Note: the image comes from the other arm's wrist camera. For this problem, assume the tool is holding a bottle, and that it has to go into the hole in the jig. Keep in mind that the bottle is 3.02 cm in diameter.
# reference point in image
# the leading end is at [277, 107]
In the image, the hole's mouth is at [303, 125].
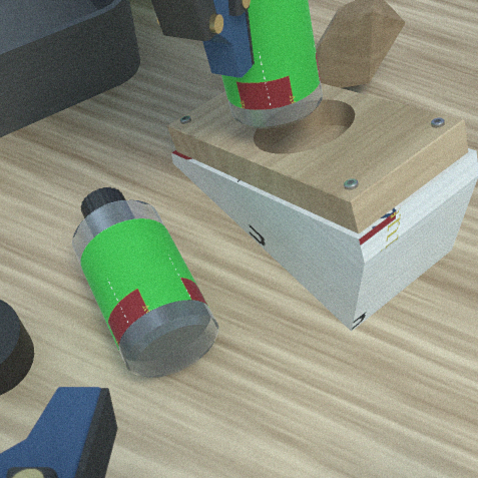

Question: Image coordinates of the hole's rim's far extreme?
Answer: [296, 104]
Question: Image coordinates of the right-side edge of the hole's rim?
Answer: [354, 110]
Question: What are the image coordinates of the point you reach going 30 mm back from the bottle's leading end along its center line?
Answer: [259, 17]
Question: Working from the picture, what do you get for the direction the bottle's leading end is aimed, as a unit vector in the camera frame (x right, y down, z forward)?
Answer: [0.16, 0.73, 0.67]
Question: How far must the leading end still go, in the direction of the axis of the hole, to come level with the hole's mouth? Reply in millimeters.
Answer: 7.1 mm
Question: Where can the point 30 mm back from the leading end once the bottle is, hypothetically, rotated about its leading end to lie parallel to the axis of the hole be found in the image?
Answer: [250, 17]
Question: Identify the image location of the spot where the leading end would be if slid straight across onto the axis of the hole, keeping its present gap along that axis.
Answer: [298, 106]
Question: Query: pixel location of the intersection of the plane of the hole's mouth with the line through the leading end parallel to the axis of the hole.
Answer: [283, 127]
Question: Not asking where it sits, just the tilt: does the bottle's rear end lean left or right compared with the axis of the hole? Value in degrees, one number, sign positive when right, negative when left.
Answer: 5
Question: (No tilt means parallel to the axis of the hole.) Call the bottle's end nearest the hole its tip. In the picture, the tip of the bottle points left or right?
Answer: left
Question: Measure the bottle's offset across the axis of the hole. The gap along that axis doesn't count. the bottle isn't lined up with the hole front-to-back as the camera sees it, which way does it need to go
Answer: forward, toward the camera
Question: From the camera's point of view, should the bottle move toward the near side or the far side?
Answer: Toward the near side.
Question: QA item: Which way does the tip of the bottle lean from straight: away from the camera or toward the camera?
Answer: The tip leans 3° away from the camera.
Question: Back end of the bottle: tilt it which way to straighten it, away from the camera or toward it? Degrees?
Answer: Away from the camera, 3°
